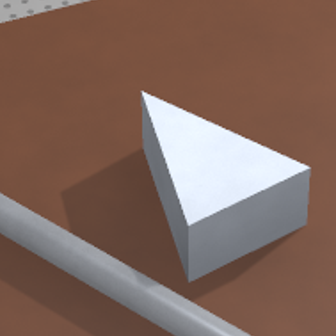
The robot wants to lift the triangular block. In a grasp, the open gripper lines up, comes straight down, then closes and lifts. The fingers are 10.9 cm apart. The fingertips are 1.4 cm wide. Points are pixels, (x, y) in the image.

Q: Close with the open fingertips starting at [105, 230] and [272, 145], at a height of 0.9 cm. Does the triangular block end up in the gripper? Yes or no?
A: Yes
